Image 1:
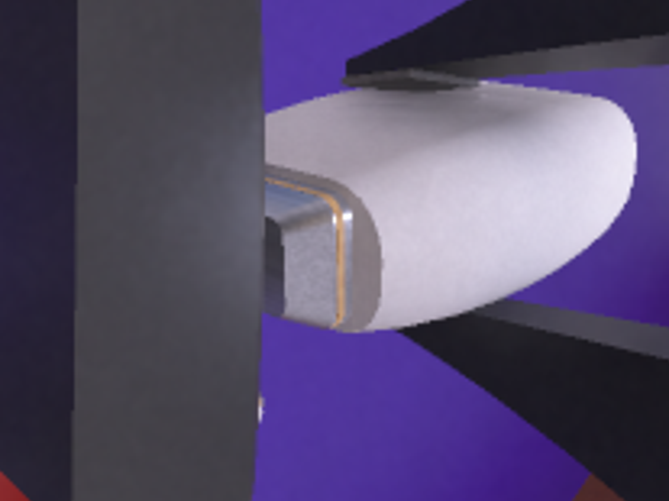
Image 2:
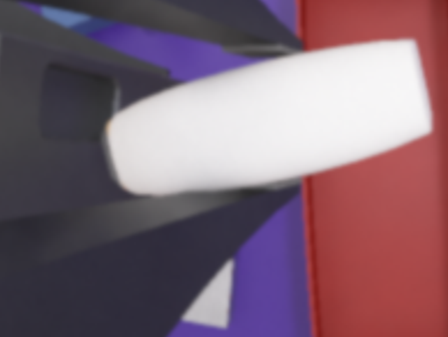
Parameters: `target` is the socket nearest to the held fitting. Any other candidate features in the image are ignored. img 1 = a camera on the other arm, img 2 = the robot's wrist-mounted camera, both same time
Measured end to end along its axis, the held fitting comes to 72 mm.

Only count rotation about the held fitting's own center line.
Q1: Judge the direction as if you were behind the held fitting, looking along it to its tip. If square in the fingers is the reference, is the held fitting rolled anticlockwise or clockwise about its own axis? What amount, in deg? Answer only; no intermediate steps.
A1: Anticlockwise, 8.9°

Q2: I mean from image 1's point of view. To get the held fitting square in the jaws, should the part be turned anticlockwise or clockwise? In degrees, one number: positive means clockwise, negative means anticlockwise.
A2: -8.9

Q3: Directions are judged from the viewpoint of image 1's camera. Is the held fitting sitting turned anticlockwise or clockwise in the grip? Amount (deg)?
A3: Clockwise, 8.9°
